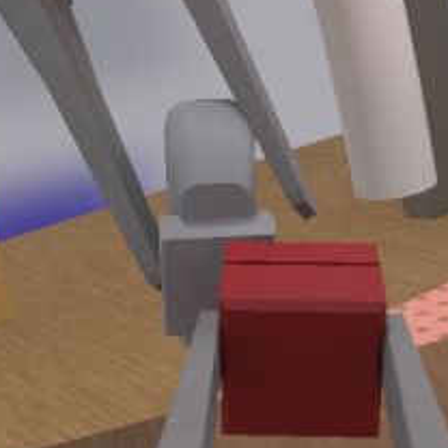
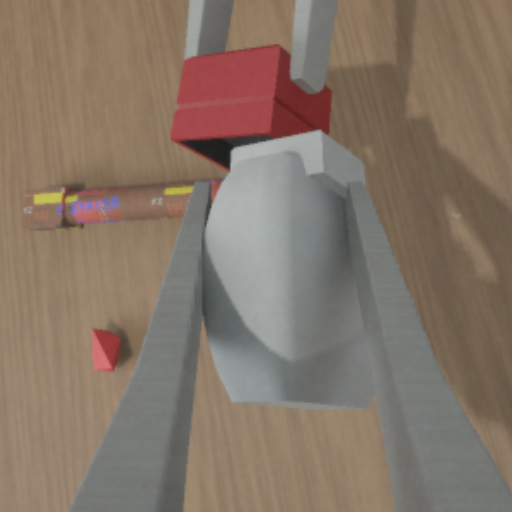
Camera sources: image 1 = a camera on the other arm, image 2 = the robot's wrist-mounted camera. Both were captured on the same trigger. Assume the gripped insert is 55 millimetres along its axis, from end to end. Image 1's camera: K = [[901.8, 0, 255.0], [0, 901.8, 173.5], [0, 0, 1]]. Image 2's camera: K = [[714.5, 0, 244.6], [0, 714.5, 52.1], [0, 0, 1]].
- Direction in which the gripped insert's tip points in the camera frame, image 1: [0.10, 0.38, -0.92]
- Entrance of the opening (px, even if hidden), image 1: (300, 306)

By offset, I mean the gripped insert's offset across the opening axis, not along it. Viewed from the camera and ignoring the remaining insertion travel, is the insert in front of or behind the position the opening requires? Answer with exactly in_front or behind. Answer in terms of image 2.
in_front
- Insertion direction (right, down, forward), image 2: [0.13, -0.90, 0.41]
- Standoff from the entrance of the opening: 1.7 mm
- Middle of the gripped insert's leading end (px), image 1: (219, 286)
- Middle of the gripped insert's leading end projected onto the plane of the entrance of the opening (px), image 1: (218, 290)
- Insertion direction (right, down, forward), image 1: [-0.04, 0.38, -0.92]
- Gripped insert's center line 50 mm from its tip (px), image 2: (304, 379)

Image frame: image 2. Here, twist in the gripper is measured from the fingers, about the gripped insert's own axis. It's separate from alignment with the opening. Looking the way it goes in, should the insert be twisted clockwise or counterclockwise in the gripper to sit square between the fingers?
It should be twisted clockwise in the gripper.

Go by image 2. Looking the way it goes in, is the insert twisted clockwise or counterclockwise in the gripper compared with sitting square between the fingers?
It's twisted counterclockwise in the gripper.
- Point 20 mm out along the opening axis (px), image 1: (299, 261)
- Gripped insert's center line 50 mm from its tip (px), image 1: (207, 191)
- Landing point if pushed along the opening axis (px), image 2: (299, 147)
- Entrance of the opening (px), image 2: (249, 154)
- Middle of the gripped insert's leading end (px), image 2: (298, 154)

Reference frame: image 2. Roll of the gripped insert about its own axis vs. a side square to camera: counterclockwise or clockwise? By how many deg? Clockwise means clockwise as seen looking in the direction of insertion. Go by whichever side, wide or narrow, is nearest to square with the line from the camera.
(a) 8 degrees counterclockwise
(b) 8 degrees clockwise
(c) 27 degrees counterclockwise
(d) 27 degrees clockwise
c

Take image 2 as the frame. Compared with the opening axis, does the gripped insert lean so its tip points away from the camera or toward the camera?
Away

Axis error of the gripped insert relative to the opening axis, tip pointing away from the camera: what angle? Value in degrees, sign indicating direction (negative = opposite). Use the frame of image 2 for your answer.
+4
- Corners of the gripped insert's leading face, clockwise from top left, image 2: (234, 147), (320, 129), (360, 160), (280, 174)
